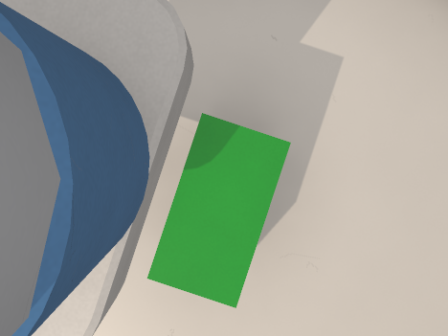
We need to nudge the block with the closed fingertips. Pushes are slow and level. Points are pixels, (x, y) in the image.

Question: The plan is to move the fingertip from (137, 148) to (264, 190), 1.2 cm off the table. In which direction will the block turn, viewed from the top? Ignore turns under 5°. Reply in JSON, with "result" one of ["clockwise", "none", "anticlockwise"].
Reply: {"result": "clockwise"}
